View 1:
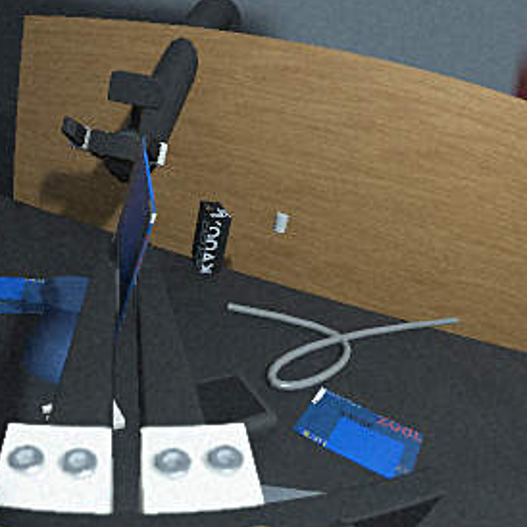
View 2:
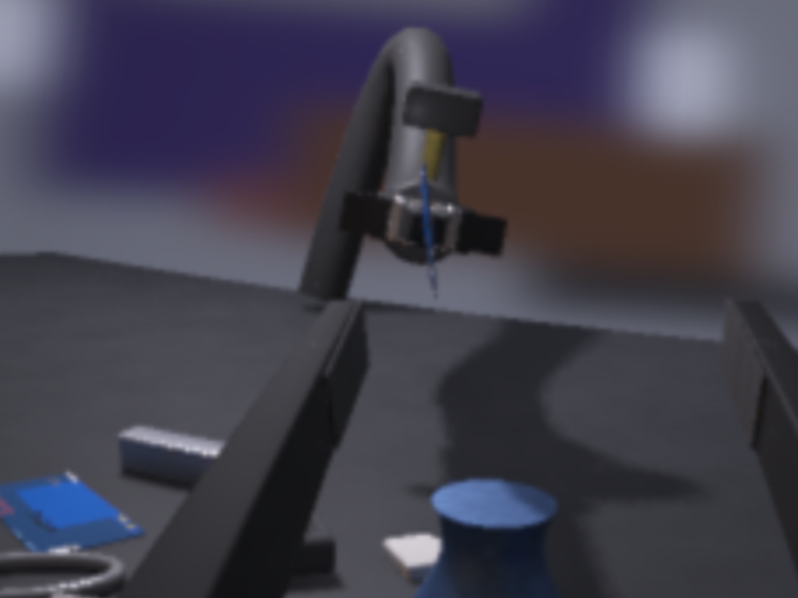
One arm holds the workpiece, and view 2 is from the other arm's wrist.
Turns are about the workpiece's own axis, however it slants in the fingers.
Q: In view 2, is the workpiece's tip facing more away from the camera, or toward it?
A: toward
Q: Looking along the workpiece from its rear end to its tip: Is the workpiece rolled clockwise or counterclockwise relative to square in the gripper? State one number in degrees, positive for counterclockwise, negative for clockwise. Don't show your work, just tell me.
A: -15
